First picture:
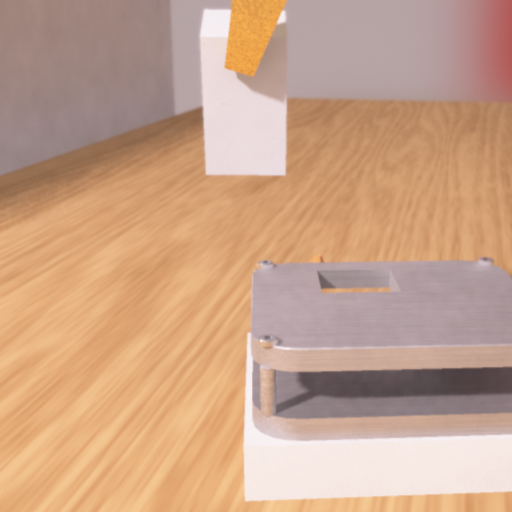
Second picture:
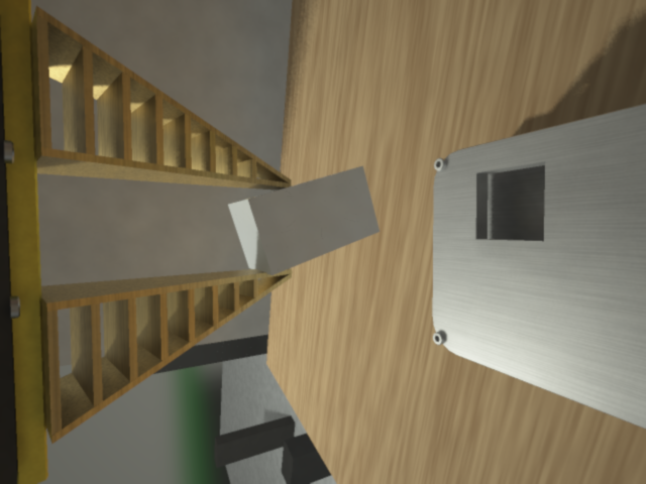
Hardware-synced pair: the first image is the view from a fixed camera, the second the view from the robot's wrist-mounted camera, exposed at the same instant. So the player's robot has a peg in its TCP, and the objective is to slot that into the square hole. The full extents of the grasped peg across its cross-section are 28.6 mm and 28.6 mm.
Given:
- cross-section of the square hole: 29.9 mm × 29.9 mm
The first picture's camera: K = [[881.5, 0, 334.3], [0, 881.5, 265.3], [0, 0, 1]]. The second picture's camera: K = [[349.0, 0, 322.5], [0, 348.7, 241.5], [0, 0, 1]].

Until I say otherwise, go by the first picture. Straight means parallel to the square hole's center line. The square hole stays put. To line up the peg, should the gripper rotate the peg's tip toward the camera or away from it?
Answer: Rotate the tip 18° toward the camera.
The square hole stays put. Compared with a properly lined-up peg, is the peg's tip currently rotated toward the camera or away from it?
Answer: The tip is rotated 18° away from the camera.
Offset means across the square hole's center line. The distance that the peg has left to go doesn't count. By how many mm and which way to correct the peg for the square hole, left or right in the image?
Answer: 42.5 mm right
